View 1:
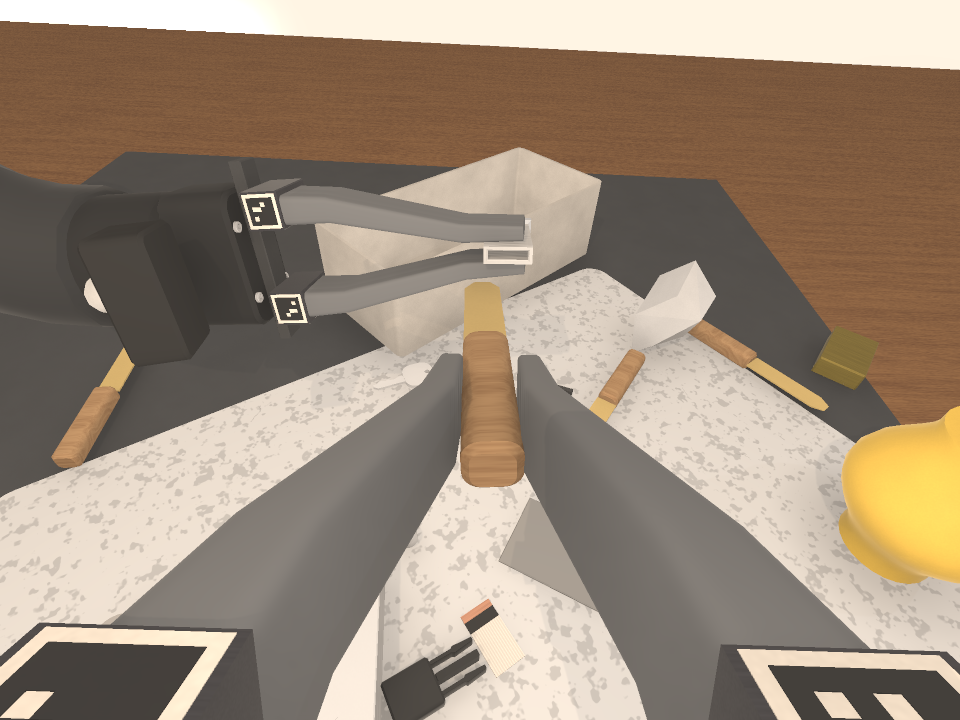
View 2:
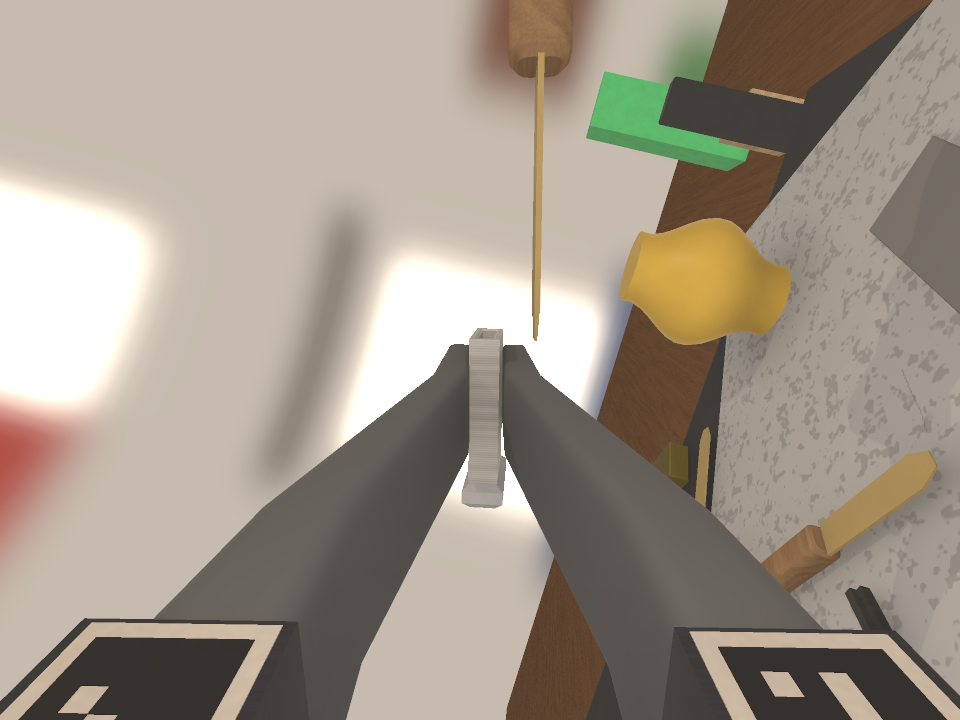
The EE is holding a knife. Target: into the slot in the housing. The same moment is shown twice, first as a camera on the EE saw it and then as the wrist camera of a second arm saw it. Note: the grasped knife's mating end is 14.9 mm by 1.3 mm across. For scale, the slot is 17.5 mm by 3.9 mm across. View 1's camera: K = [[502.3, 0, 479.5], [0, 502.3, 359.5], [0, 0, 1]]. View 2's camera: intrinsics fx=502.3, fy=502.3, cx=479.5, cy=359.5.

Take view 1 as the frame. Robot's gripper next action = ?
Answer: Tilt the knife's back end 2.7° left, pivoting on its leading end. Move the knife 11 mm right and 12 mm closer to the camera. Then push it straight in.
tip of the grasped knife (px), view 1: (481,282)
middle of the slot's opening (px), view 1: (508,255)
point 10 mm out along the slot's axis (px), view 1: (508,263)
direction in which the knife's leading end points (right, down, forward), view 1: [-0.02, -0.49, 0.87]
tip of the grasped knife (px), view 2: (535,339)
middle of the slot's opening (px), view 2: (487,333)
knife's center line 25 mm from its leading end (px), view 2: (536,234)
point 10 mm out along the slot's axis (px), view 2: (488,295)
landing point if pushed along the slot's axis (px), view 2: (535,340)
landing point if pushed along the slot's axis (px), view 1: (481,282)
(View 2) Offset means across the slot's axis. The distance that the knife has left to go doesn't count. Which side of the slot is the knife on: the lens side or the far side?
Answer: the lens side
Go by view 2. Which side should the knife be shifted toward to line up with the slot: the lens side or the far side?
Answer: the far side
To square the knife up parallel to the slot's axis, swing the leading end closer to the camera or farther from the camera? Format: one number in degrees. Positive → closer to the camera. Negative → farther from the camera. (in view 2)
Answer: -2.7
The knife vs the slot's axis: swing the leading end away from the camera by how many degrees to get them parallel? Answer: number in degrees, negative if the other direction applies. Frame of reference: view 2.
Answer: 2.7
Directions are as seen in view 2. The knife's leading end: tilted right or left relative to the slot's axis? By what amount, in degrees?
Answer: 0.8° right
